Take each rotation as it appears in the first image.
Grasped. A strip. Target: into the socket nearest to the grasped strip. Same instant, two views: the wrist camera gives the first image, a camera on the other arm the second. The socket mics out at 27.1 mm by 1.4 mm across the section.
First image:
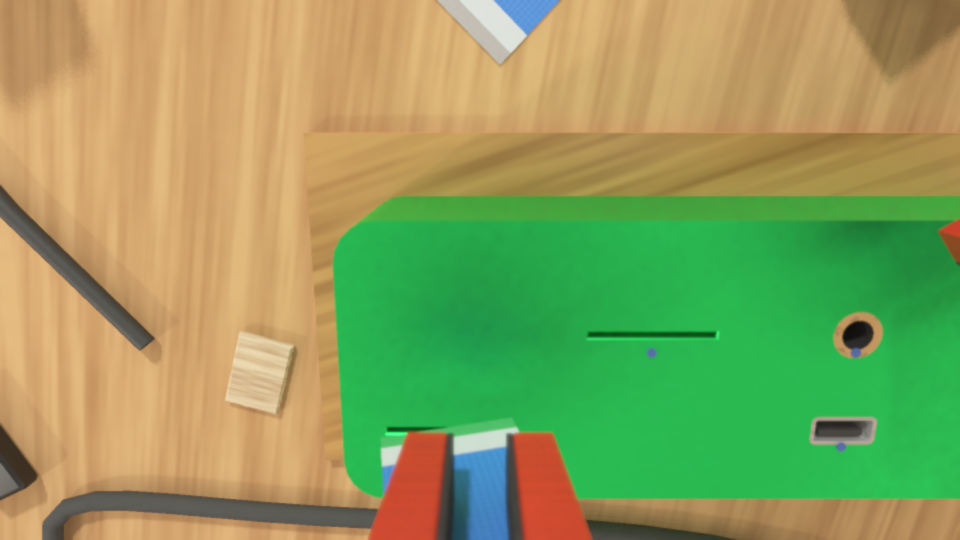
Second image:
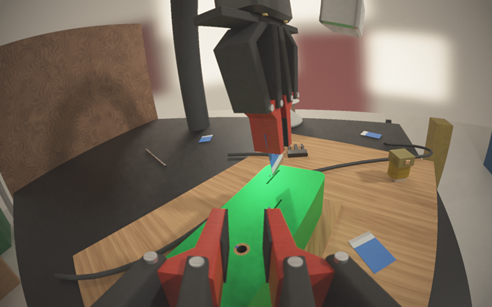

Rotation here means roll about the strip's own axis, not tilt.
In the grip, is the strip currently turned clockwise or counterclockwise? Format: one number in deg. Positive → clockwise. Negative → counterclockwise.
-4
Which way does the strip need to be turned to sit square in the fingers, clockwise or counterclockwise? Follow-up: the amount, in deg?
clockwise, 4°
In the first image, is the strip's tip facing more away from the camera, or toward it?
away
